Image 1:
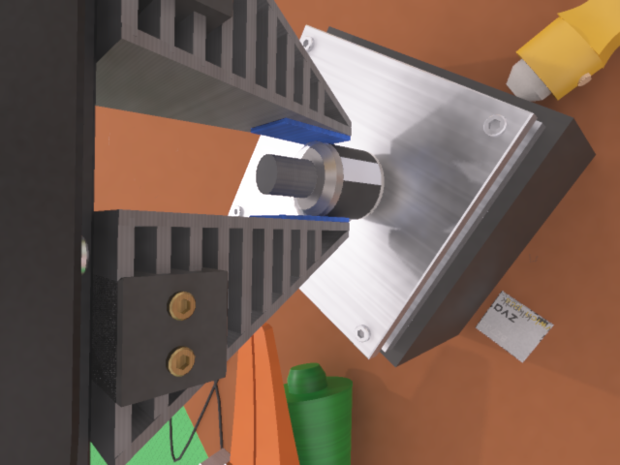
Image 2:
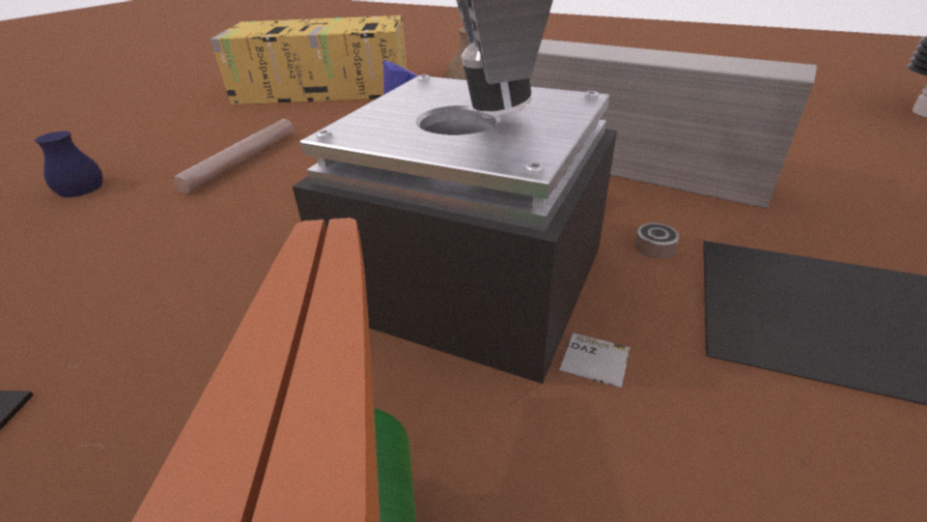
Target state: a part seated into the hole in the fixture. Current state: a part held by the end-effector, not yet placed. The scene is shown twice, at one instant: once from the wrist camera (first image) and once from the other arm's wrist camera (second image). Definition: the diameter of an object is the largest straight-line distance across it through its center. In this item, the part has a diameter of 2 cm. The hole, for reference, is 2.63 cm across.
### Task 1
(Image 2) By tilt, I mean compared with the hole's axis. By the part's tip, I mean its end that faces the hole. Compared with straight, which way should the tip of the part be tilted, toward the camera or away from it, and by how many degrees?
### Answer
Toward the camera, 2°
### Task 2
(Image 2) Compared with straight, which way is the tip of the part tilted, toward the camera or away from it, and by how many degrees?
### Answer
Away from the camera, 2°
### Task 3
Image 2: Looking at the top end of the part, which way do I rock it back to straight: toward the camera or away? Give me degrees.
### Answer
Away from the camera, 2°
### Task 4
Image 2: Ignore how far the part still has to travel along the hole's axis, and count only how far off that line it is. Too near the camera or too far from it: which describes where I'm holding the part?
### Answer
Too far from it.
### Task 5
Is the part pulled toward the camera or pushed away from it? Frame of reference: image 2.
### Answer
pushed
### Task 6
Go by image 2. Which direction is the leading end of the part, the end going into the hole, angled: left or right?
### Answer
right
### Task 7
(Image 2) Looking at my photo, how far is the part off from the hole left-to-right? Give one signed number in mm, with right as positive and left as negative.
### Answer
+15.3 mm
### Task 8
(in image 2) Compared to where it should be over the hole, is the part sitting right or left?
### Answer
right
